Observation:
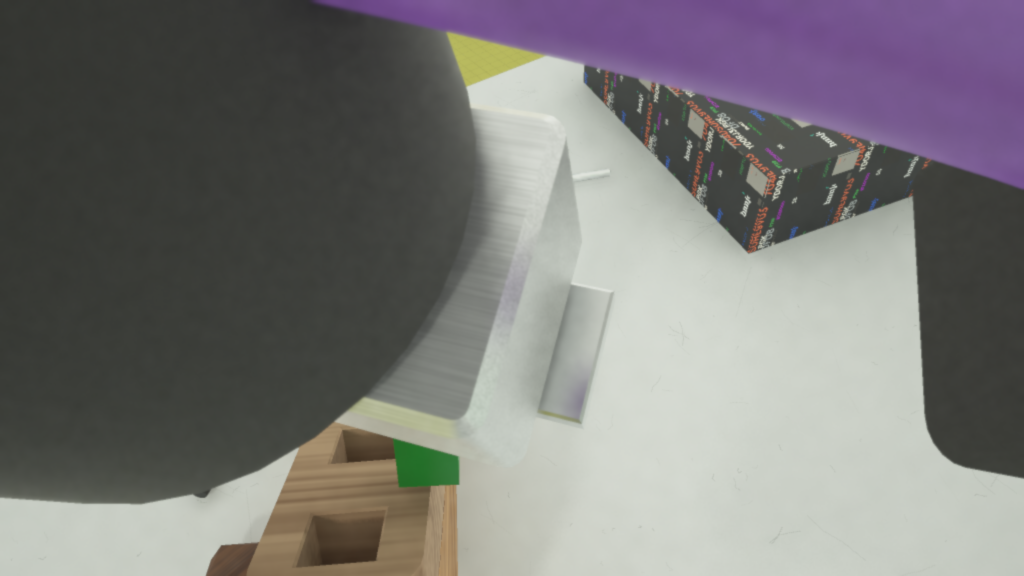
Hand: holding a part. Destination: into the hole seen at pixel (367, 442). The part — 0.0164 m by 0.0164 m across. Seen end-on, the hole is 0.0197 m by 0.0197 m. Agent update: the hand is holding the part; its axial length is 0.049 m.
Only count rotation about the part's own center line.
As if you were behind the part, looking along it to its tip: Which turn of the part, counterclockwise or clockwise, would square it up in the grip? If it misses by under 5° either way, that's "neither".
Clockwise
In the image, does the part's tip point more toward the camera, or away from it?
Away
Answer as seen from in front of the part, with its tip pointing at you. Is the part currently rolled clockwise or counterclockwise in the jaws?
Clockwise
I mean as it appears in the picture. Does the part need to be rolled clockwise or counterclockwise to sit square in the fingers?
Clockwise
